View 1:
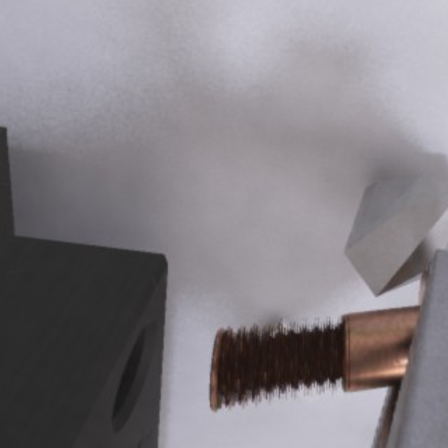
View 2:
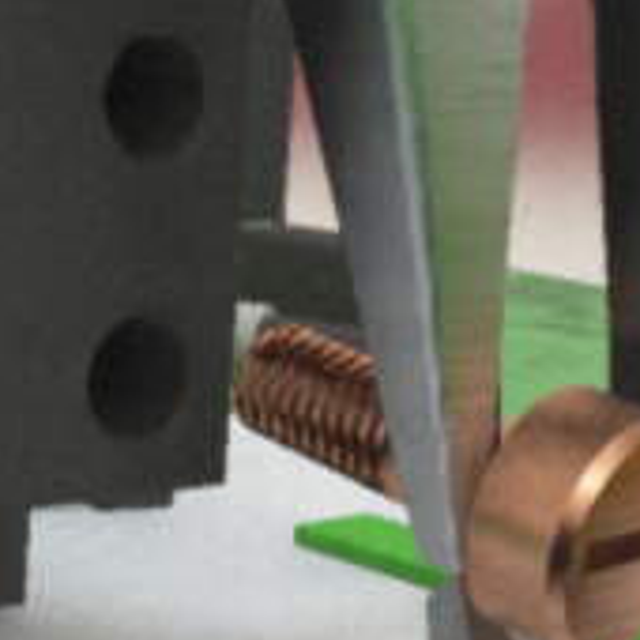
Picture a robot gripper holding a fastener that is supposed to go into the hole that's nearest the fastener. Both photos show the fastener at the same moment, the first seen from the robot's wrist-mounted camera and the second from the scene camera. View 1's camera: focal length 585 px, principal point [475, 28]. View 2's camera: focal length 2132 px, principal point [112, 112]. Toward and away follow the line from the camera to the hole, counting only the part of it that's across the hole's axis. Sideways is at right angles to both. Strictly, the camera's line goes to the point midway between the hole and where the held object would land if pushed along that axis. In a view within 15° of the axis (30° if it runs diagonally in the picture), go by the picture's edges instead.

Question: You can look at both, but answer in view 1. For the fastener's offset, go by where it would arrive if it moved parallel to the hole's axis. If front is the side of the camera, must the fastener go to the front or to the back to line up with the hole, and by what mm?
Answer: To the back, 8.3 mm.
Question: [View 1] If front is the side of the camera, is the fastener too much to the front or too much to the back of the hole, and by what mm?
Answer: Too much to the front, 8.3 mm.
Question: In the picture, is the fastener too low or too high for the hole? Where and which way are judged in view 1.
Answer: It's too high in the picture.
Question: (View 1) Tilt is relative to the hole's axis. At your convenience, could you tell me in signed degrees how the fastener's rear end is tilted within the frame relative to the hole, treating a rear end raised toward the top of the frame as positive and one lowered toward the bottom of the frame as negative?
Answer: +12°
